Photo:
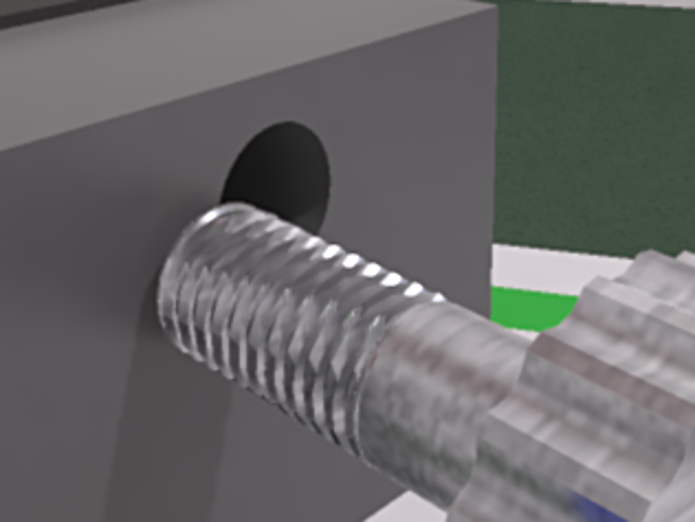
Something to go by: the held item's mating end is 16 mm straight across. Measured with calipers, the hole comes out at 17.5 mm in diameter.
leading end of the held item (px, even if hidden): [216, 275]
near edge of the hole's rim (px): [224, 182]
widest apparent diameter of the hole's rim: 165 px
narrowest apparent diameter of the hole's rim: 106 px
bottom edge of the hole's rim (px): [249, 281]
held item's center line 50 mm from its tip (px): [631, 504]
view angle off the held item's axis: 46°
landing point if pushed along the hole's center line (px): [202, 270]
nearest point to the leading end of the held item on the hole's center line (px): [290, 206]
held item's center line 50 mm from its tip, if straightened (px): [669, 443]
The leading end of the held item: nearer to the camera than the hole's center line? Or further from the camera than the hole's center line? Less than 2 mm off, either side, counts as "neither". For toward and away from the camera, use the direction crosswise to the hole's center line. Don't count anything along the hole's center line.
nearer
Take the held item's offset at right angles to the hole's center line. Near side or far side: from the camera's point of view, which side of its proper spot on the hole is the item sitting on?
Near side
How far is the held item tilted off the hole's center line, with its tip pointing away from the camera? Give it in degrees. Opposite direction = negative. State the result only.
3
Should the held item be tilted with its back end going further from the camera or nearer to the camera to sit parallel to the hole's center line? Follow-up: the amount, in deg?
further, 3°
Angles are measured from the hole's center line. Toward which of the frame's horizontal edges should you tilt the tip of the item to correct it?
Toward the bottom edge
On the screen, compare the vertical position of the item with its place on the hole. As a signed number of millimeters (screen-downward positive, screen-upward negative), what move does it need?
-9.0 mm
